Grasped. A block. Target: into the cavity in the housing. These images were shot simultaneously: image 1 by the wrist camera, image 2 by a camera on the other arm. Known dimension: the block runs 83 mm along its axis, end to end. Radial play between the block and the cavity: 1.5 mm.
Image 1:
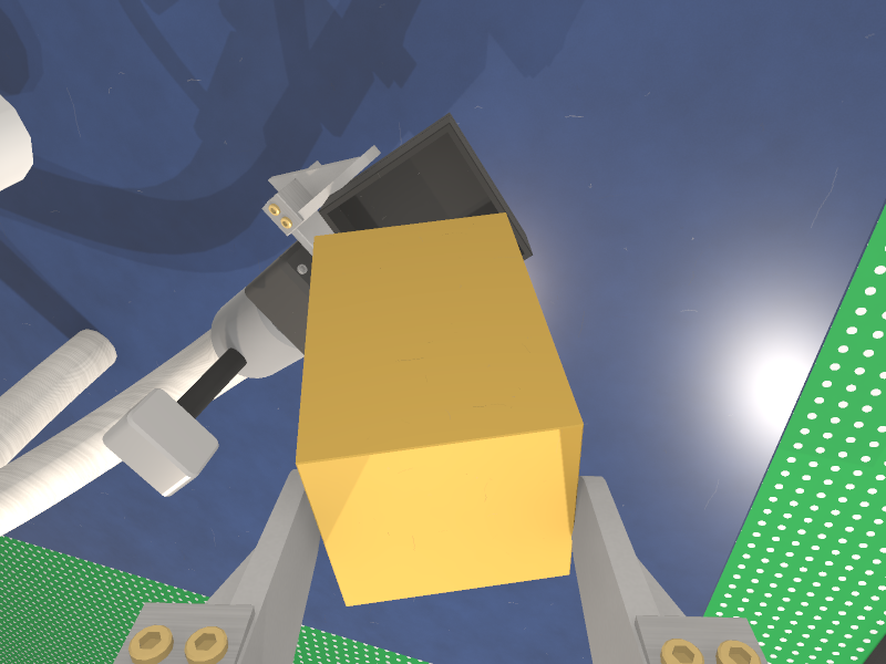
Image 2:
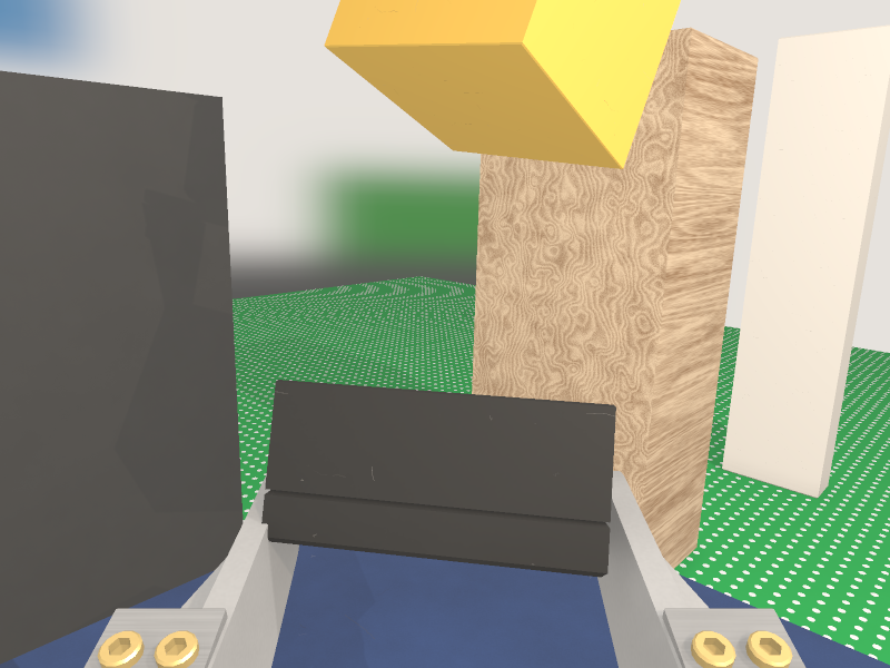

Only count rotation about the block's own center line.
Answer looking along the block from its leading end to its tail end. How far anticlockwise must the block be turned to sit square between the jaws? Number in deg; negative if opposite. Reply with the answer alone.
+5
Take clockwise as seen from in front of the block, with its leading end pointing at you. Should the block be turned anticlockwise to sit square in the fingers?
yes
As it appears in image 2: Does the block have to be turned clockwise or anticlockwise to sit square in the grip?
anticlockwise
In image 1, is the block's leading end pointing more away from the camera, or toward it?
away
